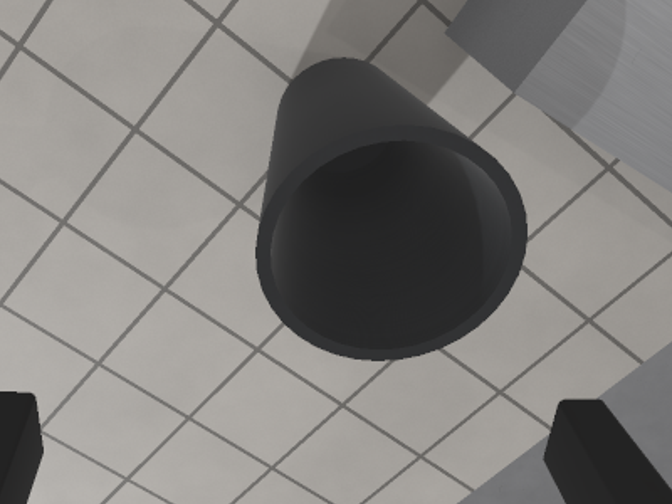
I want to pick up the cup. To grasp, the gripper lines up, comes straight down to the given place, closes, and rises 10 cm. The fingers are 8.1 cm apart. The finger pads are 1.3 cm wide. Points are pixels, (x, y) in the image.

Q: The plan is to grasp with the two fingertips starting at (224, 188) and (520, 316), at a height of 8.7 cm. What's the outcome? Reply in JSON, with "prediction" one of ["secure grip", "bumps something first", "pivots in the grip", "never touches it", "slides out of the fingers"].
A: {"prediction": "secure grip"}
